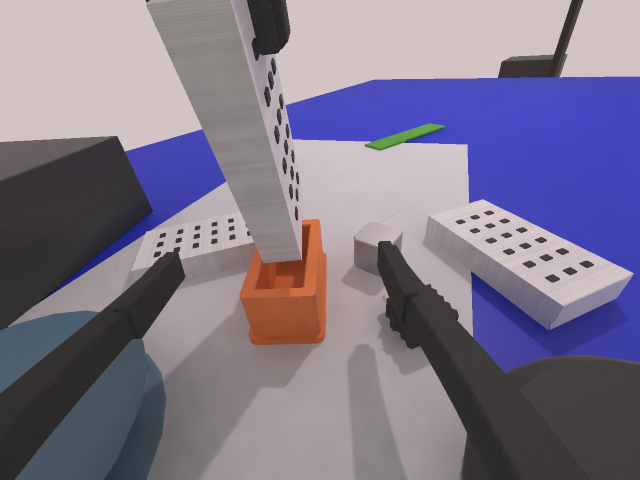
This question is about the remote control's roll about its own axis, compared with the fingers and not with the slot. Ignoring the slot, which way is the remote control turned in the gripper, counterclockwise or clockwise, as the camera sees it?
It's turned counterclockwise in the gripper.

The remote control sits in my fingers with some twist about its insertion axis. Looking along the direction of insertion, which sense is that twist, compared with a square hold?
Counterclockwise

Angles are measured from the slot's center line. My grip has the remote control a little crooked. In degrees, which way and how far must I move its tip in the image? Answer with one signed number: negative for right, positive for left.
5°

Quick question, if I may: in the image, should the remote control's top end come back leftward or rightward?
It should come back 5° rightward.

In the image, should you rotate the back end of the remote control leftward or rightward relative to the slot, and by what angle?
Rightward, 5°

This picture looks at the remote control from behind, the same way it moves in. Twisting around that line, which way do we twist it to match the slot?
Clockwise.

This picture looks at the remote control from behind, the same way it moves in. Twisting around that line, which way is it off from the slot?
Counterclockwise.

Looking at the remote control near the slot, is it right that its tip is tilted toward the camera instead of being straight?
No

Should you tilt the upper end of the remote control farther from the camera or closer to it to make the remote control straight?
farther

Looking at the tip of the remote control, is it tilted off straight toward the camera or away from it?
Away

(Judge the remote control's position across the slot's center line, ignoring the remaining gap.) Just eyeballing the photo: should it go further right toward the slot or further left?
It should go further left.

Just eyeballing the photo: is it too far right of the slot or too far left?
It's too far right.
